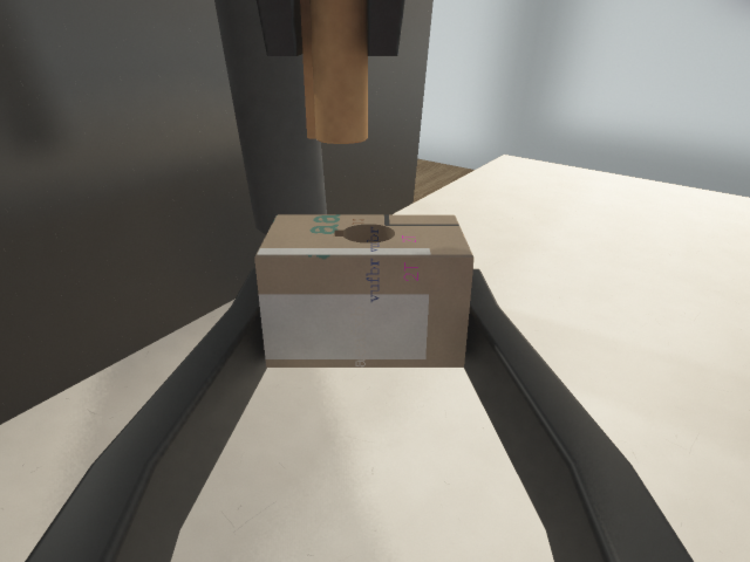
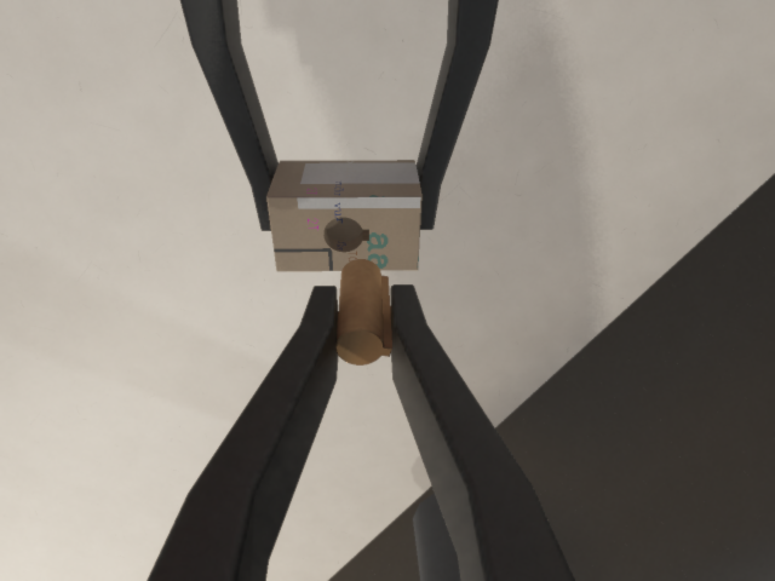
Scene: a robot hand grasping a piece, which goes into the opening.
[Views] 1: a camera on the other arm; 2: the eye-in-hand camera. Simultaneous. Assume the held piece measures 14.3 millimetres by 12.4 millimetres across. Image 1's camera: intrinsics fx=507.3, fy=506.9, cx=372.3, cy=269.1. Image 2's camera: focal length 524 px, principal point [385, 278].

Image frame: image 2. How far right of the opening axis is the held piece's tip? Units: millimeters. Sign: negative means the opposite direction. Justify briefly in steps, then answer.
Leading end at [361, 275], opening at [343, 235]
Gap along the axis ≈ 23.6 mm
Pushed straight in, it lands at [361, 237]
Its miss has a component of 18.3 px right
Scale that way ≈ 2.93 px/mm
Offset = 18.3 / 2.93 = 6.2 mm
Answer: 6.2
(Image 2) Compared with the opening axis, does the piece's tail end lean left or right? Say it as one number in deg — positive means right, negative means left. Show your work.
Leading end at [361, 275]
30 mm back along its center line: [360, 340]
If it were straight, that would be at [360, 340]
The difference has a component of 0.0 px right
At about 3.88 px/mm, that's 0.0 / 3.88 = 0.0 mm
Its tail end leans asin(0.0 / 30) = 0° that way
Answer: 0
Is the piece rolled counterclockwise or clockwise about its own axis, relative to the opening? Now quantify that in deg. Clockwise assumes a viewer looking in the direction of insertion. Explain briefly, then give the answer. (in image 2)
Across its leading end, its midline runs from [338, 271] to [384, 279]
Matched to the opening, that would run from [337, 275] to [384, 275]
So it's rolled about 13° clockwise
Answer: clockwise, 13°
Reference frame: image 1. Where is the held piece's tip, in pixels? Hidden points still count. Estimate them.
[342, 139]
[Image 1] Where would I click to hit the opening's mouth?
[368, 233]
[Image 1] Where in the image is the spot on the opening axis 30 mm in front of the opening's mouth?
[368, 111]
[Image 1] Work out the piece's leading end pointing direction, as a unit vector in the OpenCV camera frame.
[0.00, 0.91, 0.42]
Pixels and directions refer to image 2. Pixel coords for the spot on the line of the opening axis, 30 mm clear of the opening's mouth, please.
[339, 285]
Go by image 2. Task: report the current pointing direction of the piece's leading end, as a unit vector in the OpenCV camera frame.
[-0.03, -0.56, 0.83]
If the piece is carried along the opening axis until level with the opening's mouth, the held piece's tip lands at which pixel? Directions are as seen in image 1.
[344, 231]
